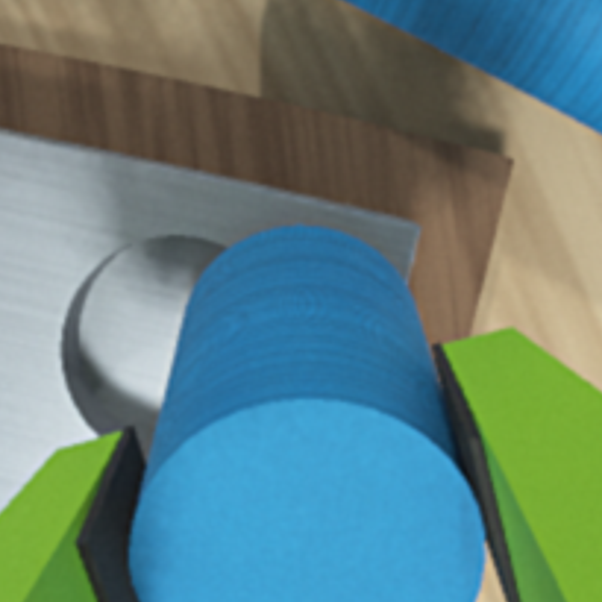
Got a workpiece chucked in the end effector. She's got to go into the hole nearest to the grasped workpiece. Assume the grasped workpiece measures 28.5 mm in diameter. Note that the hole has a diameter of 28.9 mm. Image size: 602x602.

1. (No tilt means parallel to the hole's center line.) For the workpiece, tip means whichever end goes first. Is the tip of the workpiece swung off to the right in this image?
No.

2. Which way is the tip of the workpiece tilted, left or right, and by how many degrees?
Left, 2 degrees

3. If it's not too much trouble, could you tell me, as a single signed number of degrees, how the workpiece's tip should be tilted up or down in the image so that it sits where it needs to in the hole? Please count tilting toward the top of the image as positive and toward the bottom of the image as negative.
-11°

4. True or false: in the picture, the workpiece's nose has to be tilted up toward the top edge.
False

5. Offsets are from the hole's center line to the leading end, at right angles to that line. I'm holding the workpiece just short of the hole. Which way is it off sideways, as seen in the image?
Right.

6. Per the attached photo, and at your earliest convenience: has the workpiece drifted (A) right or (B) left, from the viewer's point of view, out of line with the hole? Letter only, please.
A

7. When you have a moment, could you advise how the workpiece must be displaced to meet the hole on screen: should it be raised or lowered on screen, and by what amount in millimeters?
Lowered, 1.9 mm

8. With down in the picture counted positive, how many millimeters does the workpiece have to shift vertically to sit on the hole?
1.9 mm
